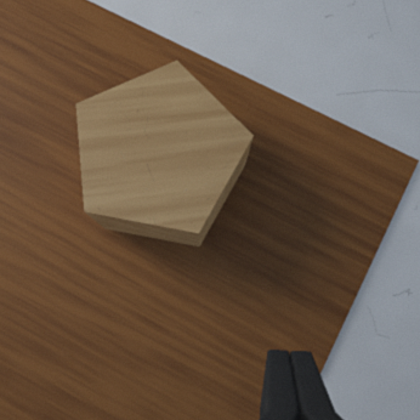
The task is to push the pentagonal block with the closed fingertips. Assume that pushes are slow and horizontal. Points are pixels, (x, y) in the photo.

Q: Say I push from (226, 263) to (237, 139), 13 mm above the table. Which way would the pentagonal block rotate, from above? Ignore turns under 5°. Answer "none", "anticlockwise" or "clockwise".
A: anticlockwise
